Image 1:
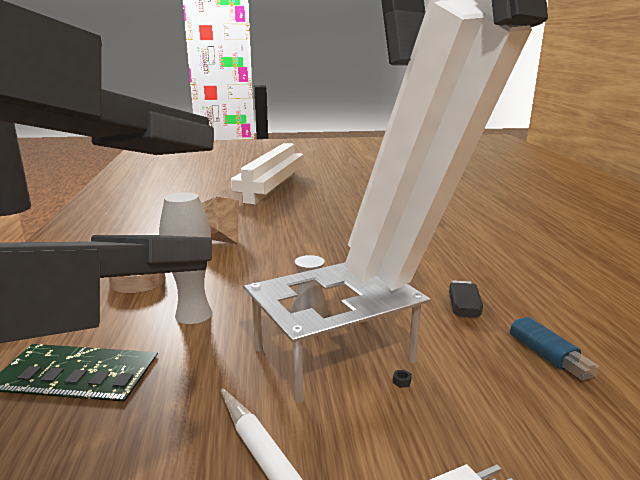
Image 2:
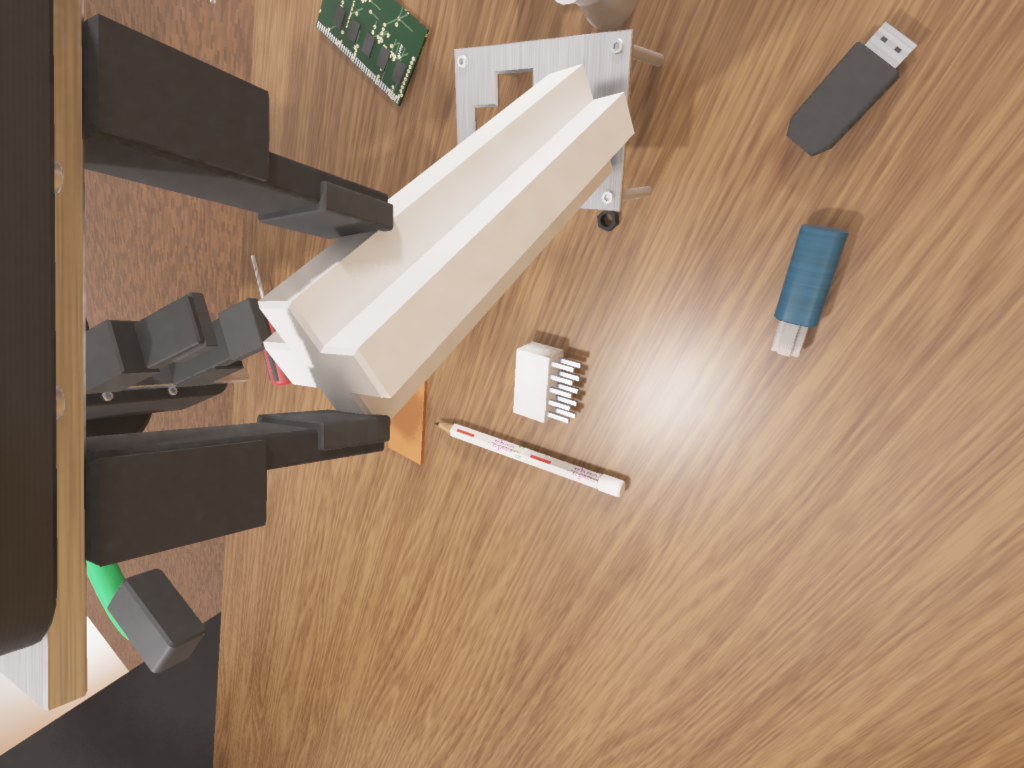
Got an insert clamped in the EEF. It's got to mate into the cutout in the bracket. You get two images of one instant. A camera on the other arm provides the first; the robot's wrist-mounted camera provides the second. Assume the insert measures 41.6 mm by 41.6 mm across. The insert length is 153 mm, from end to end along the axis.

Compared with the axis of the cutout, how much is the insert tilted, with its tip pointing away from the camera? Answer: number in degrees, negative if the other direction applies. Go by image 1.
20

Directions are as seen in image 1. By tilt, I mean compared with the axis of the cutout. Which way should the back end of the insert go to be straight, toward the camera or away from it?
Away from the camera, by 20°.

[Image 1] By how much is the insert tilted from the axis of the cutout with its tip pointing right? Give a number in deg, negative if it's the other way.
-13

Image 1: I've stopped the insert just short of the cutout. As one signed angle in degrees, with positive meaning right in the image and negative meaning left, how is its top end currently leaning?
13°

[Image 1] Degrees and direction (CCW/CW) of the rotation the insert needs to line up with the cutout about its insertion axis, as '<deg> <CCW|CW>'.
10 CW

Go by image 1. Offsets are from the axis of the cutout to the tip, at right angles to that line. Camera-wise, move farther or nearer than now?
Nearer

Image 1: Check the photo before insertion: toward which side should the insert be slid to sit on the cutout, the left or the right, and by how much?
The left, 34 mm

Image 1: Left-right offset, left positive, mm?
-34 mm
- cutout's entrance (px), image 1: [319, 296]
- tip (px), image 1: [377, 264]
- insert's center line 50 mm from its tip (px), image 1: [403, 200]
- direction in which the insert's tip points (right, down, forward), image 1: [-0.21, 0.71, 0.68]
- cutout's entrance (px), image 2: [513, 128]
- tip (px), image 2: [583, 122]
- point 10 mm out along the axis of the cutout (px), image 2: [500, 127]
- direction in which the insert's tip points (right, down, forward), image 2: [0.51, -0.66, 0.55]
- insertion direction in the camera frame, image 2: [0.56, -0.31, 0.77]
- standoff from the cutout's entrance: 1.1 cm
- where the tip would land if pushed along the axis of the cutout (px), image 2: [595, 123]
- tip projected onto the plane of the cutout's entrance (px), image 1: [377, 280]
